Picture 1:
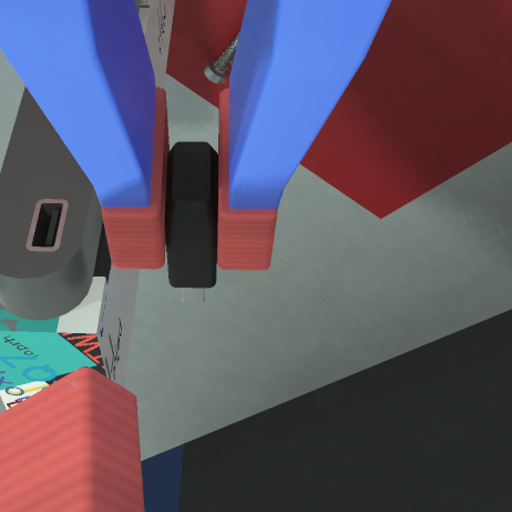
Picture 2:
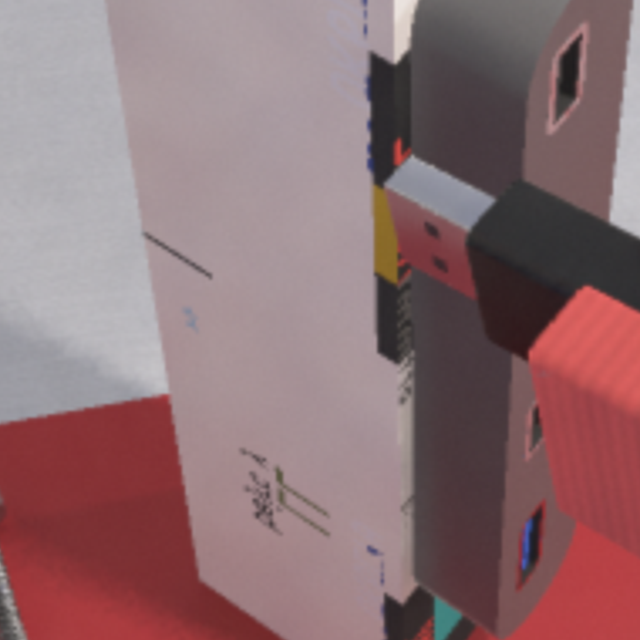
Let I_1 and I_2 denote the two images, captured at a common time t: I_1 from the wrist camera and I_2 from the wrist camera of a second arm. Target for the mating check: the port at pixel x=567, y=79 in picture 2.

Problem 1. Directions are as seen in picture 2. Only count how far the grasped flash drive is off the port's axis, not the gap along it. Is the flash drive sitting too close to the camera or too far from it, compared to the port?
Too close
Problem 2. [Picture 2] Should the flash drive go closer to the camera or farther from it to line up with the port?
Farther
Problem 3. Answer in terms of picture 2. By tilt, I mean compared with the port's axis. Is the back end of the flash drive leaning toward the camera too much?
Yes
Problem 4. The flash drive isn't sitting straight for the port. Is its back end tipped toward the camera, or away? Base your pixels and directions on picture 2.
Toward
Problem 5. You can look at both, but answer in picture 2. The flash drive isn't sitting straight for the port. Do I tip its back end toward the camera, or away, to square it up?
Away
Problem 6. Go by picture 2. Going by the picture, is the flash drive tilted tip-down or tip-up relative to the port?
tip-down
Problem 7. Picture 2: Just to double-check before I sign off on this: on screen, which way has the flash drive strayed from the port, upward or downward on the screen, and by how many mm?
Downward, 20.4 mm
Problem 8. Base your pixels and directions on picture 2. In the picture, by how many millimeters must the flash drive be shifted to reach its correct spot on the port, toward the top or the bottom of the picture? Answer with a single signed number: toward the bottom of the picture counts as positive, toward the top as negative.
-20.4 mm
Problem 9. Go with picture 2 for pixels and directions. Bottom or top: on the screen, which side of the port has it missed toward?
bottom
